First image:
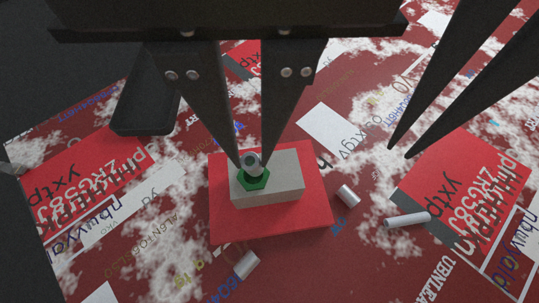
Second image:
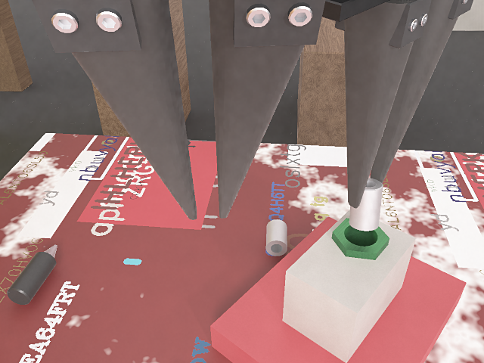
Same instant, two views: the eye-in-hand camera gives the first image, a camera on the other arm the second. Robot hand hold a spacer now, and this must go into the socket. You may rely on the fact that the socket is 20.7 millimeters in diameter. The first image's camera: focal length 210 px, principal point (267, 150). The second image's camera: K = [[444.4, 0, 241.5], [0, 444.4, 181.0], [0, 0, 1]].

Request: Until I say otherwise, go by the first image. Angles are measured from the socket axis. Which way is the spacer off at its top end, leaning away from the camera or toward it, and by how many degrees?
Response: Toward the camera, 8°

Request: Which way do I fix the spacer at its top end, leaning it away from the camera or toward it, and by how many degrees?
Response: Away from the camera, 8°
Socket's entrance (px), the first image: (253, 174)
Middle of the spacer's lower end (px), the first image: (255, 167)
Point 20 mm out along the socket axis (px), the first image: (251, 167)
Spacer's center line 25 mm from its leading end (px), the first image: (249, 161)
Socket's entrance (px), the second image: (360, 234)
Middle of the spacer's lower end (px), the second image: (363, 223)
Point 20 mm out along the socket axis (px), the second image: (365, 210)
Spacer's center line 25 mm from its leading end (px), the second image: (367, 186)
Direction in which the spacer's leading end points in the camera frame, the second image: [0.03, 0.91, 0.41]
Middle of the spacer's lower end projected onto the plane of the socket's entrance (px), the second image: (360, 238)
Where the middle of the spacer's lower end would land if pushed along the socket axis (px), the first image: (256, 172)

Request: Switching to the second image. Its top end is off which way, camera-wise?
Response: Away from the camera.
